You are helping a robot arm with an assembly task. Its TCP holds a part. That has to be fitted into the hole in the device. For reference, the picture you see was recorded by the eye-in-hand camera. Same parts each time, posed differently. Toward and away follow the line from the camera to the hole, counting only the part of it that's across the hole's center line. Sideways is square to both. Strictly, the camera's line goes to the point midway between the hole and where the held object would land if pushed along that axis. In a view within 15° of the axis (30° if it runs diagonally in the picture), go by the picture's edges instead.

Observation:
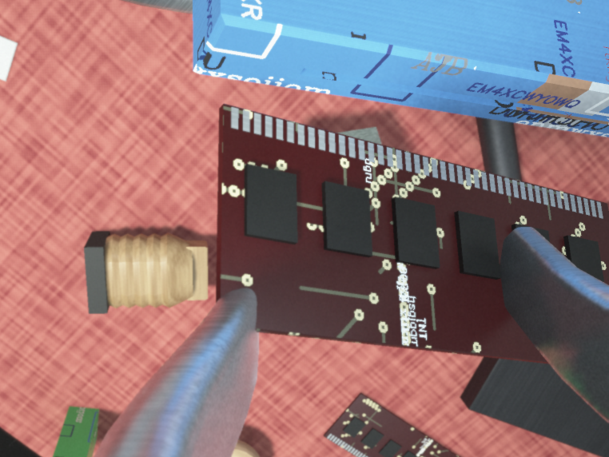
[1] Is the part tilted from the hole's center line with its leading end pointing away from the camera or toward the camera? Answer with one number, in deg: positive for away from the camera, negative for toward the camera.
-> 2
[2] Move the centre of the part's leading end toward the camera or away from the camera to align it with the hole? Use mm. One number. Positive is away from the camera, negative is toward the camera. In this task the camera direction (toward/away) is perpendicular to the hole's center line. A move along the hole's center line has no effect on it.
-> 9.4

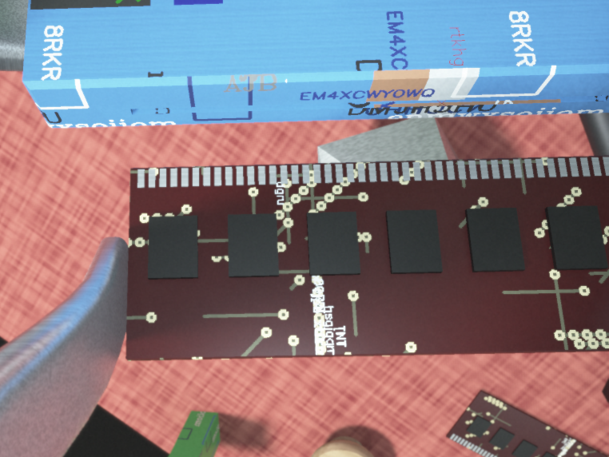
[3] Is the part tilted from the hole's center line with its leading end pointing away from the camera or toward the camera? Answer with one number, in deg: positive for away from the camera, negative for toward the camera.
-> 0
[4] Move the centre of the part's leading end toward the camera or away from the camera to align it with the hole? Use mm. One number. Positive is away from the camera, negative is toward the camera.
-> 0.0

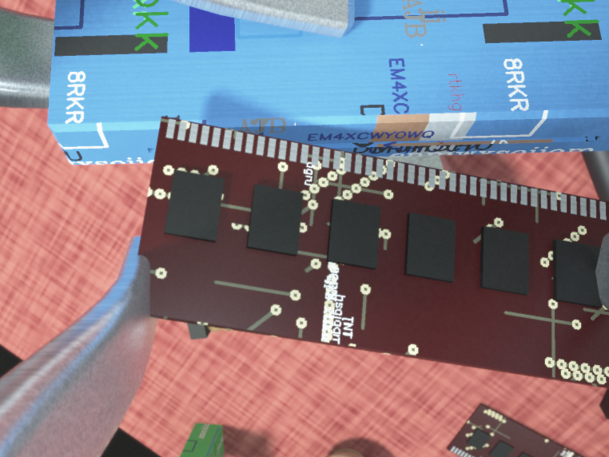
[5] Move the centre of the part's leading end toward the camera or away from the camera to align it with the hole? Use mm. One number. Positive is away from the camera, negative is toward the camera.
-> 8.0
